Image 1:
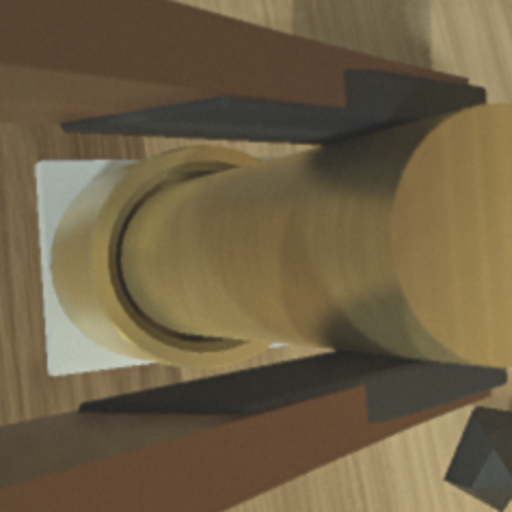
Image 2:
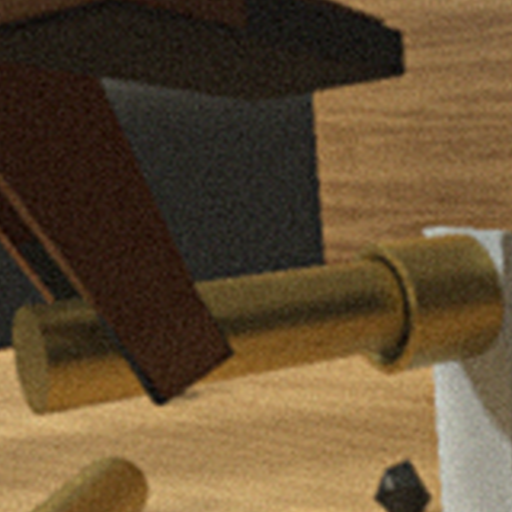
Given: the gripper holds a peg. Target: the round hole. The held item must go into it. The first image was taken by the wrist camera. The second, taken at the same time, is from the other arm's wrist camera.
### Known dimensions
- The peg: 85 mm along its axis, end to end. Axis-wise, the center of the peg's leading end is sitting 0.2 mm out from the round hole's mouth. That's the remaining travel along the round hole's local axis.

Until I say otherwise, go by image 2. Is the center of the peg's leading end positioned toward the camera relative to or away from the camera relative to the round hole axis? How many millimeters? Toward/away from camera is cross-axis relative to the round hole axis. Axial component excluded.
Toward, 0.2 mm

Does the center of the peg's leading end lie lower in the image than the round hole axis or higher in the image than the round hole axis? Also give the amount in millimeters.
Higher, 1.1 mm

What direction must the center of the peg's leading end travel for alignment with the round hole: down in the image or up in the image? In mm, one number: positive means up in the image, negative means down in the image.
-1.1

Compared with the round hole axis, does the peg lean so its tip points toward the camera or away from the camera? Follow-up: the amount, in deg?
Toward, 0.1 degrees
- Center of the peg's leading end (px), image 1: [203, 256]
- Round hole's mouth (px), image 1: [210, 256]
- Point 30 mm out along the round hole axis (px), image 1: [286, 250]
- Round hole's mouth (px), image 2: [379, 309]
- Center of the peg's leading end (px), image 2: [378, 305]
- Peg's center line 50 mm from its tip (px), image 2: [189, 335]
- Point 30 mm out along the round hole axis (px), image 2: [271, 327]
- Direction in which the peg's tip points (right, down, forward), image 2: [0.77, -0.11, 0.63]
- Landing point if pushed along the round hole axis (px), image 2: [378, 305]
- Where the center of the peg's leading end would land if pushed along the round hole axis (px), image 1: [203, 256]

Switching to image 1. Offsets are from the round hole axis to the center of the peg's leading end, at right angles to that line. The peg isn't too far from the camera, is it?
No, it isn't.

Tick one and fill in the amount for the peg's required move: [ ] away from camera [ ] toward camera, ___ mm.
Away from camera, 1.1 mm
